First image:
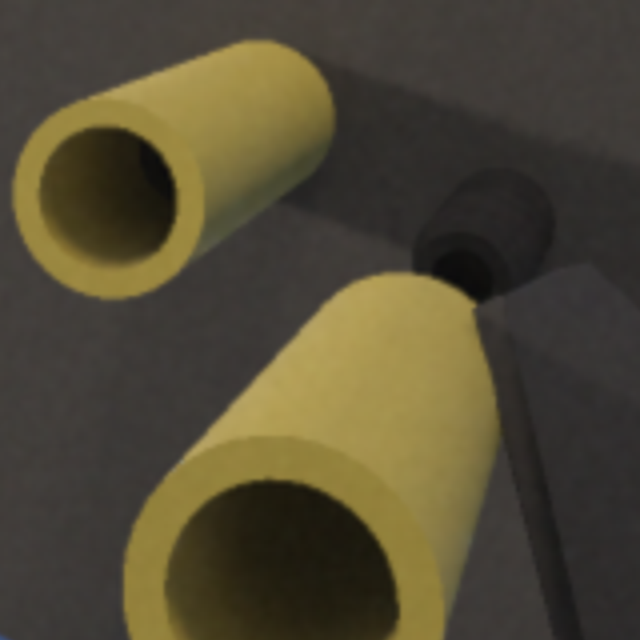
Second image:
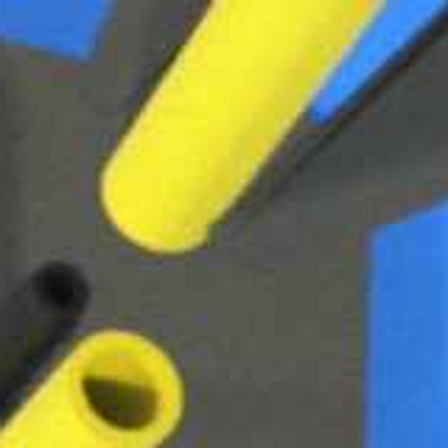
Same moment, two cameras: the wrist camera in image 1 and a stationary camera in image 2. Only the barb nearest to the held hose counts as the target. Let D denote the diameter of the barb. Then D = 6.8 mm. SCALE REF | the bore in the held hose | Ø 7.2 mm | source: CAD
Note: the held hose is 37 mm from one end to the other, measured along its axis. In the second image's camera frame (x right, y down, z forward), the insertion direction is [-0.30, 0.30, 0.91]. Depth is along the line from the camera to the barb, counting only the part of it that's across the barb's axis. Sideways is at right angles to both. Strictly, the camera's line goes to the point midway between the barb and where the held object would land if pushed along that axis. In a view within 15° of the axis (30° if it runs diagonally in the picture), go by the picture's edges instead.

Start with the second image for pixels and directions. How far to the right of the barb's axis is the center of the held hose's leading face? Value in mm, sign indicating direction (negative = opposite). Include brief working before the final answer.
Leading end at (159, 198), barb at (62, 288)
Gap along the axis ≈ 17.8 mm
Pushed straight on, it lands at (77, 292)
Its miss has a component of 14.2 px to the right
Scale that way ≈ 11.61 px/mm
Offset = 14.2 / 11.61 = 1.2 mm
Answer: 1.2
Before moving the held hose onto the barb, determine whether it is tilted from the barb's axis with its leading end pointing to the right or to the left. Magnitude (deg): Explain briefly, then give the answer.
Leading end at (159, 198)
20 mm back along its center line: (252, 66)
If it were straight, that would be at (266, 74)
The difference has a component of 16.0 px to the left
At about 13.59 px/mm, that's 16.0 / 13.59 = 1.2 mm
Its rear end leans asin(1.2 / 20) = 3° that way, so its leading end points to the right
Answer: Right, 3°
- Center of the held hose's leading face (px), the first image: (404, 379)
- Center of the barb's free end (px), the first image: (461, 280)
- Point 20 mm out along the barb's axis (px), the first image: (409, 361)
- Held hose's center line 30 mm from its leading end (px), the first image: (311, 544)
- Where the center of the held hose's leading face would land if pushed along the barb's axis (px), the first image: (451, 305)
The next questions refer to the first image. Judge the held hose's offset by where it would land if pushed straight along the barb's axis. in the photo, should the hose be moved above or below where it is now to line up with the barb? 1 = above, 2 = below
1
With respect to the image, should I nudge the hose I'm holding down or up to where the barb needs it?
up
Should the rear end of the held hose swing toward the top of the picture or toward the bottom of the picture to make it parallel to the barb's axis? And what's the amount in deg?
Down, 3°
